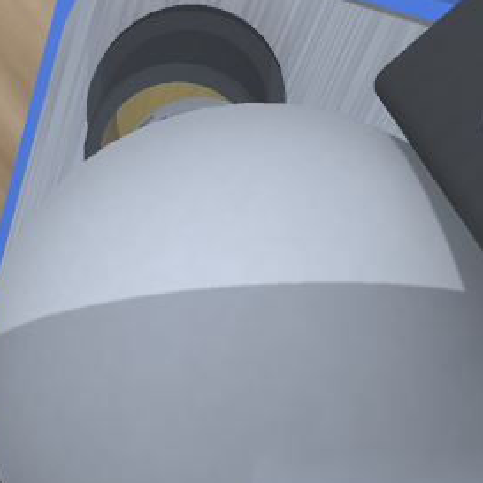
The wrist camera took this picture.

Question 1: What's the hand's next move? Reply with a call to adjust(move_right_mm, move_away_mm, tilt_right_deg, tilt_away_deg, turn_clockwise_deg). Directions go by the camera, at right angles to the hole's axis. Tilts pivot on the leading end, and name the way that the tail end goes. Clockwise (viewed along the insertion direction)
adjust(-1.8, 2.2, -8, -1, 0)
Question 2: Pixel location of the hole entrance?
[175, 158]
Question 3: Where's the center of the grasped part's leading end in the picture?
[193, 166]
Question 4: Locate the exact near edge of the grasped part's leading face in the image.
[205, 95]
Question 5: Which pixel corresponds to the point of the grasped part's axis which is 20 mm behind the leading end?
[217, 272]
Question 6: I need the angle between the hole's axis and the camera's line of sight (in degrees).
20.2
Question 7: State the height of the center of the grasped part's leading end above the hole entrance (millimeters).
7.5
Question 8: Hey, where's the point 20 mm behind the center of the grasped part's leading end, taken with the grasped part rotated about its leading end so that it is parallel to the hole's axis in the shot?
[181, 263]
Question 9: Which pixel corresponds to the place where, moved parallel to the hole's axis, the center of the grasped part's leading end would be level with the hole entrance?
[196, 139]
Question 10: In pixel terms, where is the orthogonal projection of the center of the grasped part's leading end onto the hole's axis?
[170, 185]
